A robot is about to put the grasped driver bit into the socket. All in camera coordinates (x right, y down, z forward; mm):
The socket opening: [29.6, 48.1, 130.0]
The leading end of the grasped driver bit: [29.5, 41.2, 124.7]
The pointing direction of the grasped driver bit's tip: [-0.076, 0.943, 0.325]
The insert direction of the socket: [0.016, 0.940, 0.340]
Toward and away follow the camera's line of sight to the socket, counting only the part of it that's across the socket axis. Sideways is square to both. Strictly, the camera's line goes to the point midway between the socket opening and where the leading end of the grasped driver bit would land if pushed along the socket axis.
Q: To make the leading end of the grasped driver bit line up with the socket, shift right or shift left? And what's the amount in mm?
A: left, 0.7 mm

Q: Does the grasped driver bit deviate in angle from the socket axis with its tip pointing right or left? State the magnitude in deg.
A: left, 5°

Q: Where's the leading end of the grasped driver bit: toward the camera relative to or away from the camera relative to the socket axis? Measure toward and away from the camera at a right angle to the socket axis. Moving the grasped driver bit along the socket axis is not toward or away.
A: toward

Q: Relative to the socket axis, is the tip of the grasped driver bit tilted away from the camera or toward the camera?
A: toward
